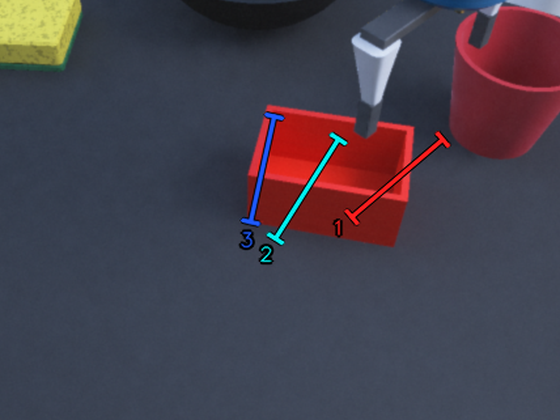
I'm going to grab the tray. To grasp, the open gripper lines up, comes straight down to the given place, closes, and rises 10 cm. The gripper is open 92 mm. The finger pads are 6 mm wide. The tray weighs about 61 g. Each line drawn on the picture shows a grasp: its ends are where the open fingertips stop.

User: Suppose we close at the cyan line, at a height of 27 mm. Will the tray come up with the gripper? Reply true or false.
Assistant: false
